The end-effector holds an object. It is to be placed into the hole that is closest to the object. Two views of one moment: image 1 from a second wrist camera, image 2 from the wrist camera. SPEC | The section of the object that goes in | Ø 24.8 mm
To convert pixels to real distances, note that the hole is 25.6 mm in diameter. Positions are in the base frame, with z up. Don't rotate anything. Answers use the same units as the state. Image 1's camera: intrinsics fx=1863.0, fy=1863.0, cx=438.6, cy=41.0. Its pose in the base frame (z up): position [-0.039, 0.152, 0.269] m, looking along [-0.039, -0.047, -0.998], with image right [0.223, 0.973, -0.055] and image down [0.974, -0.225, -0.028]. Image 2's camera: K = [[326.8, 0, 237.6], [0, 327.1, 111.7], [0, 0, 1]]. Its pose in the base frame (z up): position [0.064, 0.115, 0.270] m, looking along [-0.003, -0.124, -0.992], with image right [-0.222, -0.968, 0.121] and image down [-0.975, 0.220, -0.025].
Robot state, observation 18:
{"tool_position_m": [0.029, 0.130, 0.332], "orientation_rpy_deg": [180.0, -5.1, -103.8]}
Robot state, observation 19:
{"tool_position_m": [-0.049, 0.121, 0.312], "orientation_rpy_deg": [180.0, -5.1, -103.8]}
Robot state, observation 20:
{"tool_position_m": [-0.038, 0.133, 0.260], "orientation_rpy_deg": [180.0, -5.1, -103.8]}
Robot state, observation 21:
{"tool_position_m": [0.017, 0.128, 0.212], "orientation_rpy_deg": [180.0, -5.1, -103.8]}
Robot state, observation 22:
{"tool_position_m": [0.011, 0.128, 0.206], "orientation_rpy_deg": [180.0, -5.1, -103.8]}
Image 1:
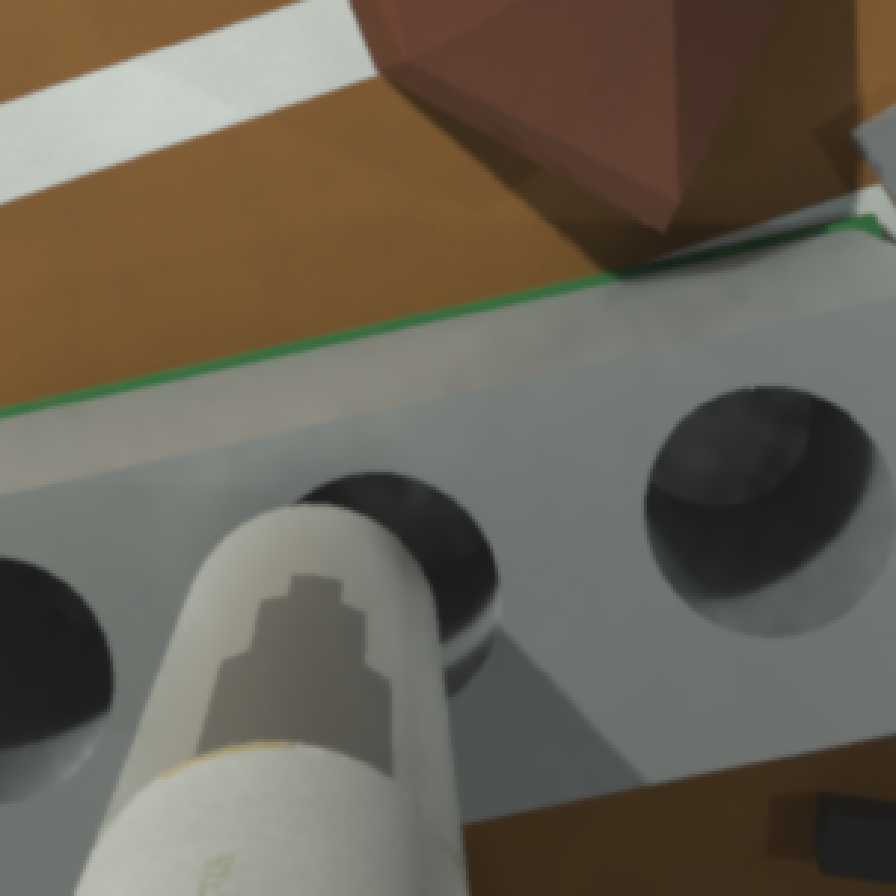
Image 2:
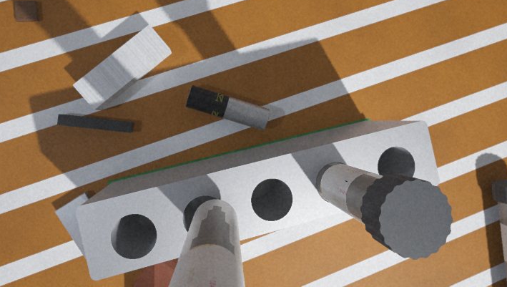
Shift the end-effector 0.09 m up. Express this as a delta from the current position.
[0.000, 0.000, 0.090]

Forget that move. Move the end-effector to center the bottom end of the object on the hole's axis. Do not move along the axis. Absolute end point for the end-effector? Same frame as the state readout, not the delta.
[0.012, 0.134, 0.206]

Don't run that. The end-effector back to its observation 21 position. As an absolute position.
[0.017, 0.128, 0.212]
